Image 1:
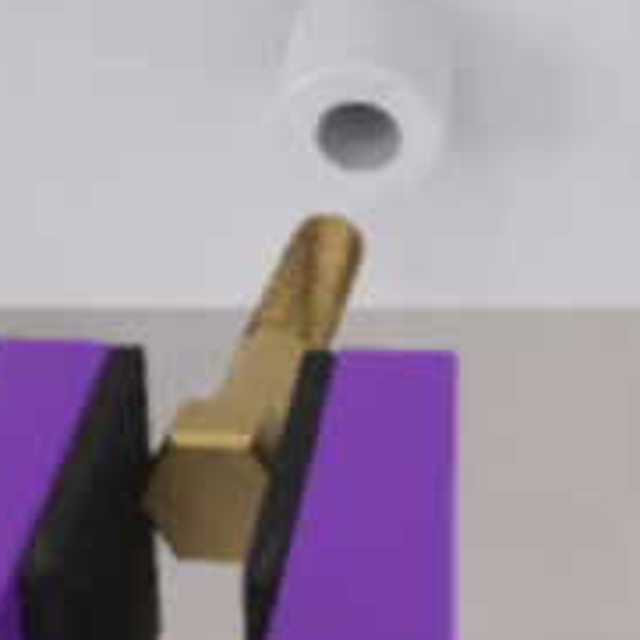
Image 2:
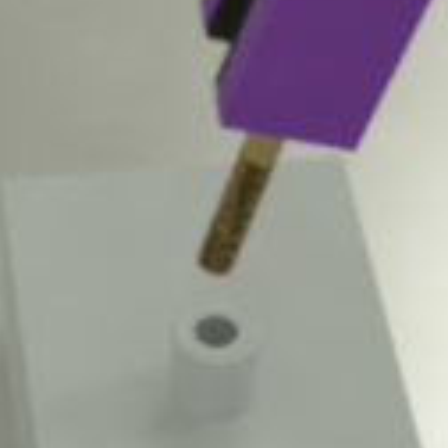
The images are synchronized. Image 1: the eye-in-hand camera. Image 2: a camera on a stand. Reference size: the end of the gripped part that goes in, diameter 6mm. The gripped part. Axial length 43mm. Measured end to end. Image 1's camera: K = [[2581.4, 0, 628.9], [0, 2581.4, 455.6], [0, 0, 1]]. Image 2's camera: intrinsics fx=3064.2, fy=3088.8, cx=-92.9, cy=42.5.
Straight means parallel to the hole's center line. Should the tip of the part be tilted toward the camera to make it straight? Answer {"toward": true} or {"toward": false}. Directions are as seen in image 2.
{"toward": false}

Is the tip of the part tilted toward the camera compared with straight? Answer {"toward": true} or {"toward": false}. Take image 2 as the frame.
{"toward": true}

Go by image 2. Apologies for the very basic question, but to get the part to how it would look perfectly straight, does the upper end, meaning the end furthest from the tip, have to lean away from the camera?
No

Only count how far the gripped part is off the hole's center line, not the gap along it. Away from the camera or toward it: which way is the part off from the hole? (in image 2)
away

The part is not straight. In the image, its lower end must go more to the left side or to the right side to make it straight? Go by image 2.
right

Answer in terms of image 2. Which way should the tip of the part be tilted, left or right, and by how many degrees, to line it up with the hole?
Right, 16.1 degrees

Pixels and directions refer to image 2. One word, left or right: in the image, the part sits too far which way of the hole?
left
